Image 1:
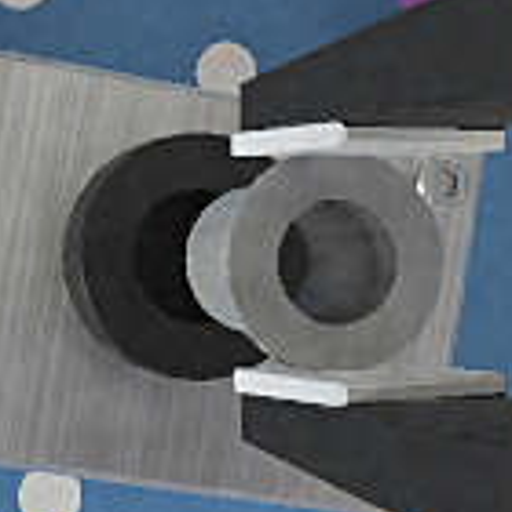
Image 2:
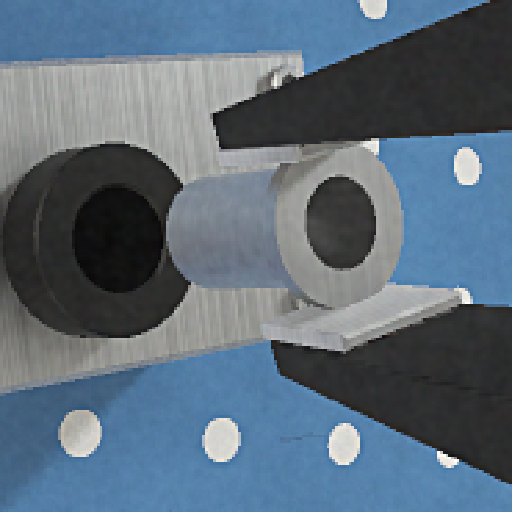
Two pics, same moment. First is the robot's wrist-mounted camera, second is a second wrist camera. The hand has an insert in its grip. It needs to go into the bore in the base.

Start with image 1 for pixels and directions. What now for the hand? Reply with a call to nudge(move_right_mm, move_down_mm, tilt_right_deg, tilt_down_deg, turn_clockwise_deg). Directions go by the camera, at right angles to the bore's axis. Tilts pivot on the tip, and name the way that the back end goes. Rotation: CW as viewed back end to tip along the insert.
nudge(0.0, -0.1, 0, 0, 0)

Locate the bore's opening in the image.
[202, 256]

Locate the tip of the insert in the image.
[256, 259]

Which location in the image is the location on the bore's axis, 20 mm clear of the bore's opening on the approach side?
[255, 258]

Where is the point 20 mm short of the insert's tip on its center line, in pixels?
[325, 261]

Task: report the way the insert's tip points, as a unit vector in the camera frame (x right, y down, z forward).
[-0.31, -0.02, 0.95]

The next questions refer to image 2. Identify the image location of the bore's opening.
[121, 239]

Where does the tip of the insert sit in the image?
[212, 232]

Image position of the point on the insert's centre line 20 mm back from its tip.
[322, 224]

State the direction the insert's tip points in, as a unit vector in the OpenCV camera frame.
[-0.64, 0.04, 0.77]

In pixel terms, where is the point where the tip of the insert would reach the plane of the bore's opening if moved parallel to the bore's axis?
[121, 239]

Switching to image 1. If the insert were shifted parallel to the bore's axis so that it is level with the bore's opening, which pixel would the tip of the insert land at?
[202, 257]
